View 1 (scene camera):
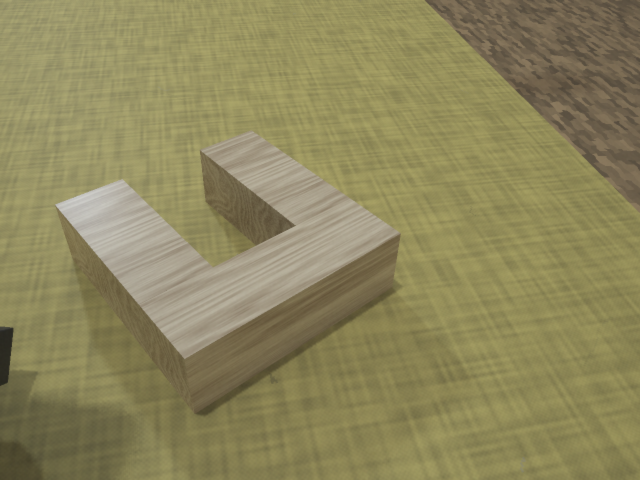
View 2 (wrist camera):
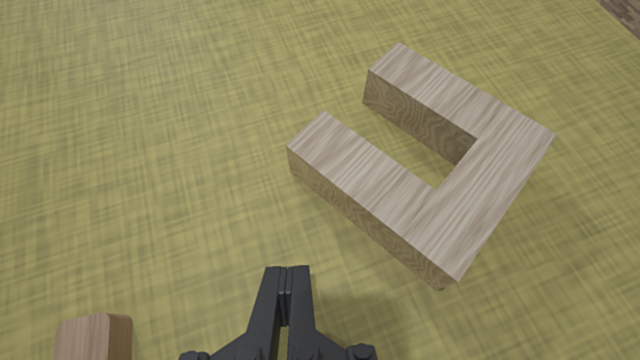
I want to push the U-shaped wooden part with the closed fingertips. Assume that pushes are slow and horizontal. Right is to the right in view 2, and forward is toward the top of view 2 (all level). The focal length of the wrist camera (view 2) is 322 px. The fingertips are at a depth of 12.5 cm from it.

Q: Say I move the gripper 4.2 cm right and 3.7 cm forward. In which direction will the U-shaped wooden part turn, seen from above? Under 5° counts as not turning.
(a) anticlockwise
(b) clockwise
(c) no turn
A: c
